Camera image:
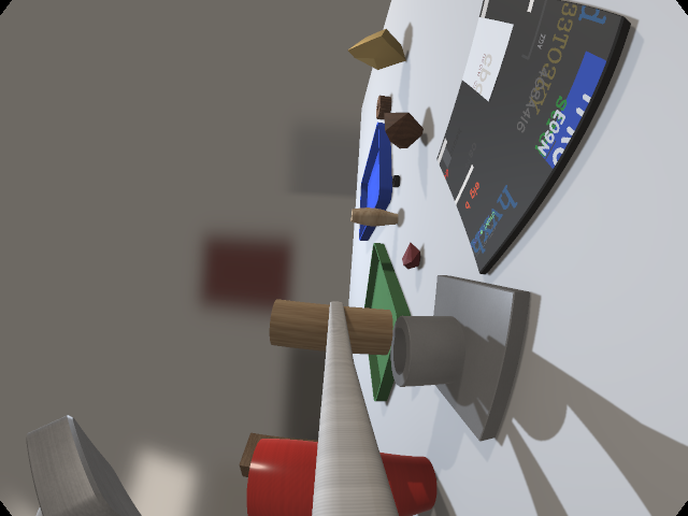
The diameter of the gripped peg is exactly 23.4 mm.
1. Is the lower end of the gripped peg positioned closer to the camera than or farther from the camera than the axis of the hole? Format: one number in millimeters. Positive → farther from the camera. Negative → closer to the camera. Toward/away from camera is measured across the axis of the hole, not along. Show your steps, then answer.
Tip at (387, 332), hole at (399, 351)
Gap along the axis ≈ 5.9 mm
Pushed straight in, it lands at (398, 332)
Its miss has a component of 1.3 px farther from the camera
Scale that way ≈ 0.53 px/mm
Offset = 1.3 / 0.53 = 2.5 mm
=> +2.5
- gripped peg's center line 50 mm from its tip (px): (288, 323)
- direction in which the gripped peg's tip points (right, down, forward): [0.99, 0.10, 0.05]
